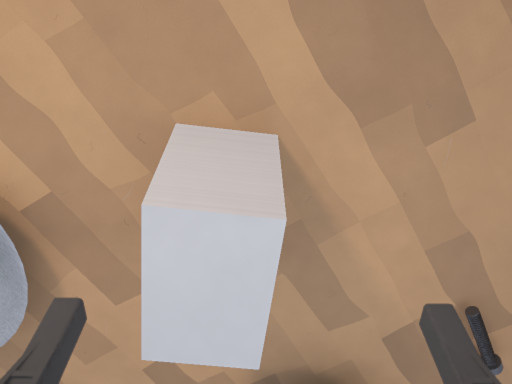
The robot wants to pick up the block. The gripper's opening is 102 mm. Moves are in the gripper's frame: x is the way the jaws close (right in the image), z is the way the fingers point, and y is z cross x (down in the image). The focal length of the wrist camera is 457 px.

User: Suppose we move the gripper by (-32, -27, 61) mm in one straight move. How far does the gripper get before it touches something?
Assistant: All the way

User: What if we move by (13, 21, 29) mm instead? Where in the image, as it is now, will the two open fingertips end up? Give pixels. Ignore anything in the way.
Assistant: (154, 295) and (420, 299)

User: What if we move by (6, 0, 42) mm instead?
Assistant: (137, 231) and (402, 235)
